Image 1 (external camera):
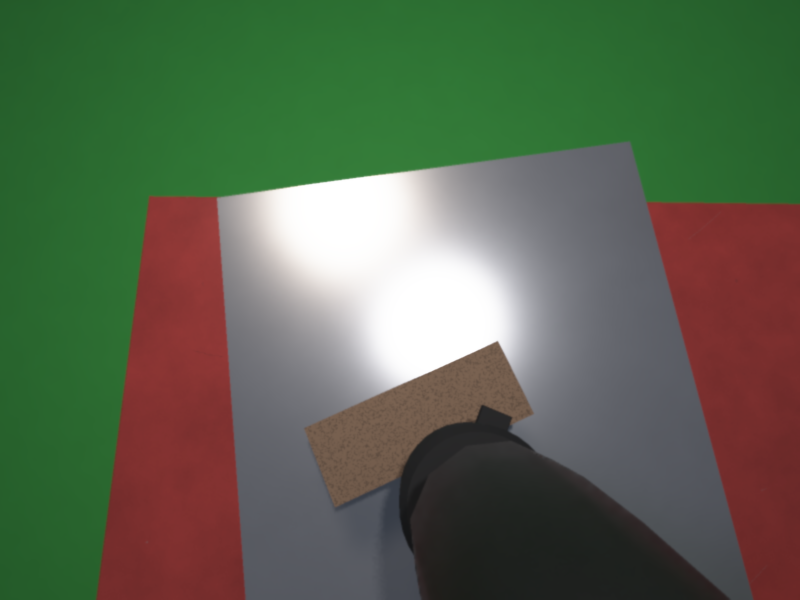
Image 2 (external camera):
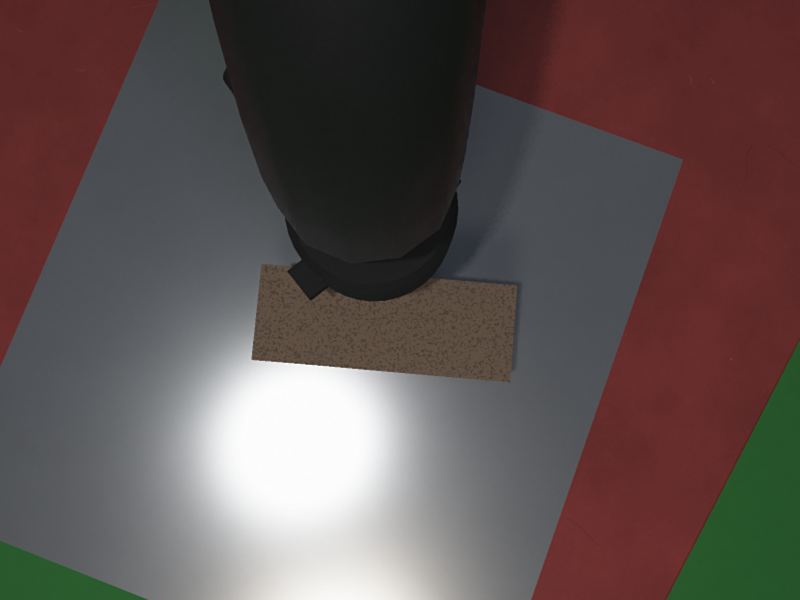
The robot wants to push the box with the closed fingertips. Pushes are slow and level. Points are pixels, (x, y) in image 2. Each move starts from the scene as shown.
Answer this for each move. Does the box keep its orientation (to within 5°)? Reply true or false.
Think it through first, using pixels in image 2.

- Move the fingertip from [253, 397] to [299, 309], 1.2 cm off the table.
Center of mass: [385, 325]
Looking along the push, its line passes 5.1 cm left of the center of mass.
Pushing on the left turns it clockwise.
Answer: false

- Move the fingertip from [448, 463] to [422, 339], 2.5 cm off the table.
Center of mass: [385, 325]
Looking along the push, its line passes 1.9 cm right of the center of mass.
Pushing on the right turns it counterclockwise.
Answer: false

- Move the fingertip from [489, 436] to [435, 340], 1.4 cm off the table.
Center of mass: [385, 325]
Looking along the push, its line passes 2.1 cm right of the center of mass.
Pushing on the right turns it counterclockwise.
Answer: false

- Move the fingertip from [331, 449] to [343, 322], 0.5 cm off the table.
Center of mass: [385, 325]
Looking along the push, its line passes 2.6 cm left of the center of mass.
Pushing on the left turns it clockwise.
Answer: false

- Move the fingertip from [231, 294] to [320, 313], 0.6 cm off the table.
Center of mass: [385, 325]
The line of the push goes through the center of mass.
That leaves almost no lever to turn it.
Answer: true
